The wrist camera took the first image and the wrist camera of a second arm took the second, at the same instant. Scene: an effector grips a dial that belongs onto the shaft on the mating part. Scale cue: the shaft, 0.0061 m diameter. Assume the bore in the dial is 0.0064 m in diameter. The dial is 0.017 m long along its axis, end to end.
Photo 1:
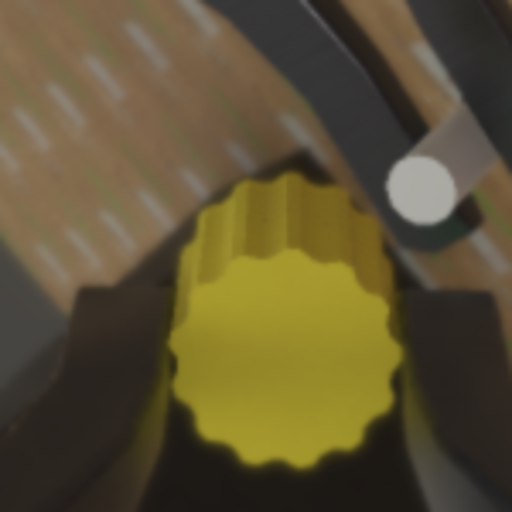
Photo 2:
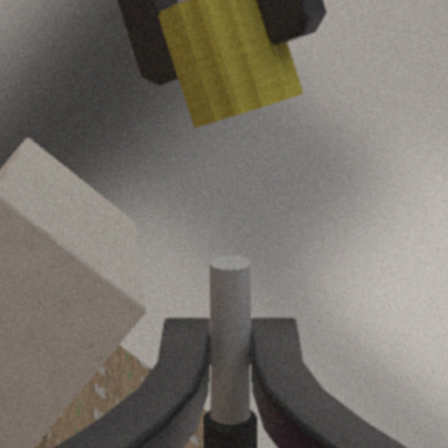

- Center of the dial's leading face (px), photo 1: (285, 274)
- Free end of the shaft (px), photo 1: (421, 190)
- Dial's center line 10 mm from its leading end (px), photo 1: (285, 323)
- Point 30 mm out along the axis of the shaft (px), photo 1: (296, 316)
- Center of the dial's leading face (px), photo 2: (249, 110)
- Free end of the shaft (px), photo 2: (230, 262)
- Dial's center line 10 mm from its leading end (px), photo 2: (227, 42)
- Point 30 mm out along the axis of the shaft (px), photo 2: (230, 60)
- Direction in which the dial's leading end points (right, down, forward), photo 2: [0.30, 0.95, 0.02]
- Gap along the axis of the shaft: 23 mm
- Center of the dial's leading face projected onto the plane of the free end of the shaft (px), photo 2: (248, 268)
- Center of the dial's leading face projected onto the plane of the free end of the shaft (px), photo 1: (383, 181)

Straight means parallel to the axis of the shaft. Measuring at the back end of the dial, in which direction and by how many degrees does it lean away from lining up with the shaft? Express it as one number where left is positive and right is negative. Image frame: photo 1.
-21°

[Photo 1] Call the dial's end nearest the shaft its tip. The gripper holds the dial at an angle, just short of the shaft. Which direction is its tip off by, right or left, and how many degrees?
Left, 21 degrees

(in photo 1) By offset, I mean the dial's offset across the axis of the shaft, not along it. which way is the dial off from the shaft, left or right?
left

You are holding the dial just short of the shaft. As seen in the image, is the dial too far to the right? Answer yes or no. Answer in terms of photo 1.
No

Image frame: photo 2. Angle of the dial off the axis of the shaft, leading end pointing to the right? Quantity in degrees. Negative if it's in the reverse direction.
+18

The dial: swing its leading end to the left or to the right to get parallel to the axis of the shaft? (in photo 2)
Left

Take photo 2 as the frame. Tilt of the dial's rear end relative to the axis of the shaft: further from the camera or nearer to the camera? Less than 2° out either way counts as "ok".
Further

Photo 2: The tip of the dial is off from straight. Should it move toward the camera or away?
away
